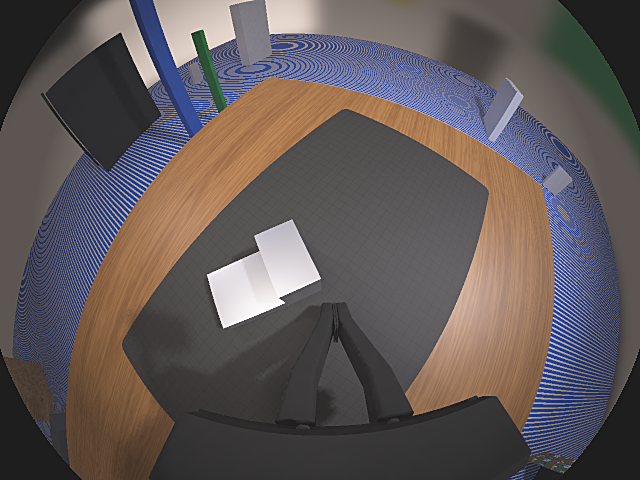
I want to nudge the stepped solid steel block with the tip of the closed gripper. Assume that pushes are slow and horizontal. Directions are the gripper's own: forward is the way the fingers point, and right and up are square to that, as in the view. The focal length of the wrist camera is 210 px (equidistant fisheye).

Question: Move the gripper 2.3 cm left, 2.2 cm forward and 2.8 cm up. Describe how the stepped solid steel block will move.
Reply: It slides, and turns counterclockwise by about 25° (seen from above).

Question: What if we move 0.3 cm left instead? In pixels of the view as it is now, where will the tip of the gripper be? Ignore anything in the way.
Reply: (330, 311)
